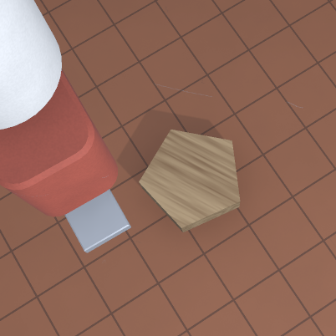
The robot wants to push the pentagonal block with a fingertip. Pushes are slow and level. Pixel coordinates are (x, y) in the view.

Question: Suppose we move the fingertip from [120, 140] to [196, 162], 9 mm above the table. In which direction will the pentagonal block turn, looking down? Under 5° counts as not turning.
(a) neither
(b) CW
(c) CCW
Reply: b
